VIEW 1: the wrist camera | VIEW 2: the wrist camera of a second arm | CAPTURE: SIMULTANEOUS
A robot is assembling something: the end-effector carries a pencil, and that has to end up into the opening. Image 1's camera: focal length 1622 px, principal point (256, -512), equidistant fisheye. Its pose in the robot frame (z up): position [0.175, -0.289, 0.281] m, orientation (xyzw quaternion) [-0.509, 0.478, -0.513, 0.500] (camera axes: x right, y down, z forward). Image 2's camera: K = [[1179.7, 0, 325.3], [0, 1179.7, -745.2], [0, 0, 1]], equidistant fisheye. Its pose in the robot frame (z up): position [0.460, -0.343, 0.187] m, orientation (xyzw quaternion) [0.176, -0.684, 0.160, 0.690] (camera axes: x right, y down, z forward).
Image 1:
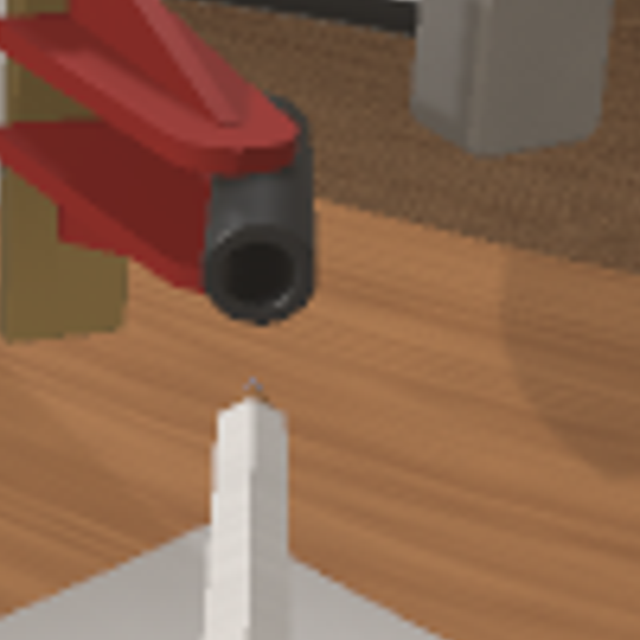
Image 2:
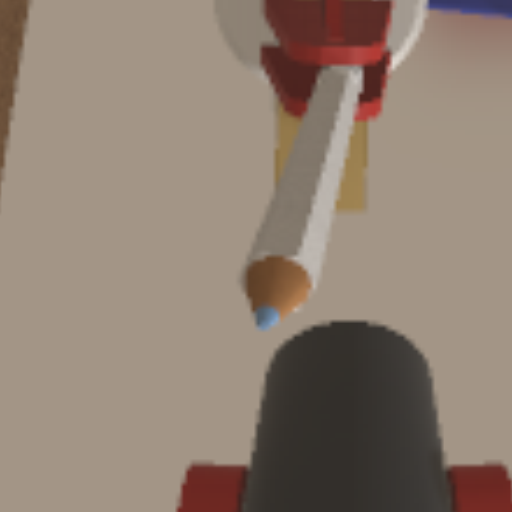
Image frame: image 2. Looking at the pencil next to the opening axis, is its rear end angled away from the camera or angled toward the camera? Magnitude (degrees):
toward, 1 degree
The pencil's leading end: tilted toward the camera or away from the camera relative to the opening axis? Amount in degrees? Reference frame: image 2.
away, 1 degree
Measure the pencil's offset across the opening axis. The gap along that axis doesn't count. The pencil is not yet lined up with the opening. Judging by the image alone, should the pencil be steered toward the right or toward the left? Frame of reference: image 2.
Toward the right
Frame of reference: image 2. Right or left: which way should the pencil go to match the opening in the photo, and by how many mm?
Right, 8 mm
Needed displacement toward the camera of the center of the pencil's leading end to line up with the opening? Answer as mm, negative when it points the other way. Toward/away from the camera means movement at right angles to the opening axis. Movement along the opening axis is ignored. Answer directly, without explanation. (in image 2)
+1
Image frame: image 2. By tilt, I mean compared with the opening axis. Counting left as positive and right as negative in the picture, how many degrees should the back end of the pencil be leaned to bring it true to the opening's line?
3°
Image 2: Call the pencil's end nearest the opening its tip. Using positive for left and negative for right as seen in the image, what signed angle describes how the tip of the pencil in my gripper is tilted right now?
3°
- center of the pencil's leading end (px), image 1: (252, 383)
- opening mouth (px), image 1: (259, 275)
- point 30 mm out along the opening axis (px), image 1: (255, 390)
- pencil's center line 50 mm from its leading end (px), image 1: (247, 613)
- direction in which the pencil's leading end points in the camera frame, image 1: [0.01, 0.11, 0.99]
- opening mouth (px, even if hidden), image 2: (348, 383)
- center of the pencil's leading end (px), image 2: (262, 327)
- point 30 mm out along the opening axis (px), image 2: (349, 271)
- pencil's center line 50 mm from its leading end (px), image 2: (307, 186)
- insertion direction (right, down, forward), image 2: [-0.02, -0.46, -0.89]
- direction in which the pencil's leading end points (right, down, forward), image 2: [-0.07, -0.46, -0.89]
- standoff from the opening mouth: 13 mm
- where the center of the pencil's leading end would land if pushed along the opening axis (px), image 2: (252, 382)
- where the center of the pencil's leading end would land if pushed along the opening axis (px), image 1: (254, 334)
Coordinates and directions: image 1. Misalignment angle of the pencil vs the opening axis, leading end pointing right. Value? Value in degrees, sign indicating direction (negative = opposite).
0
